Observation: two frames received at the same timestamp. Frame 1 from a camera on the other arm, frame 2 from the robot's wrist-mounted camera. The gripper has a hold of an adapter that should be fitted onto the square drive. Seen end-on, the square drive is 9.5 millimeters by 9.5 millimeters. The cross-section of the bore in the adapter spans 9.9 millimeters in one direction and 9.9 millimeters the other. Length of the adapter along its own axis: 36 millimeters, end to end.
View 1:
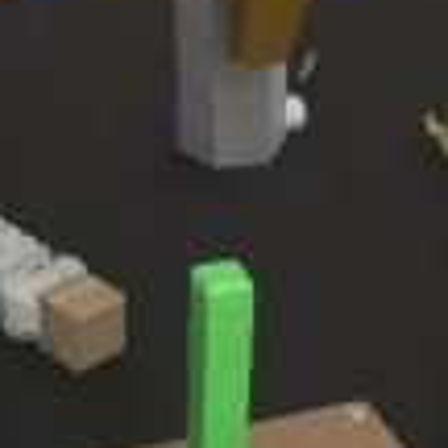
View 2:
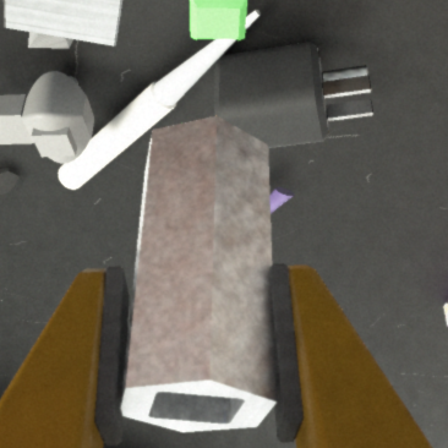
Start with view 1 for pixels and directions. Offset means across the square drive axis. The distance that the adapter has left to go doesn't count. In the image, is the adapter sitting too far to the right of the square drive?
Yes
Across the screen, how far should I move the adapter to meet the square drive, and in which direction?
0.9 mm to the left
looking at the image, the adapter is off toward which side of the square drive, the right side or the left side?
the right side
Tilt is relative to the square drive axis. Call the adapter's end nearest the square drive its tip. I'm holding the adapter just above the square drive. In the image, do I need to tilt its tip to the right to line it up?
No
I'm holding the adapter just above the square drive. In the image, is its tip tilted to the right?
Yes
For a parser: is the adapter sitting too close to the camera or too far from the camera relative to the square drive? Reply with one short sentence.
It is too close to the camera.
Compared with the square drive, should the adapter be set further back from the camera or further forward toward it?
Further back
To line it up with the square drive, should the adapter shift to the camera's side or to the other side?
the other side
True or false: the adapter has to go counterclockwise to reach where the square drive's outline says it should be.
True.
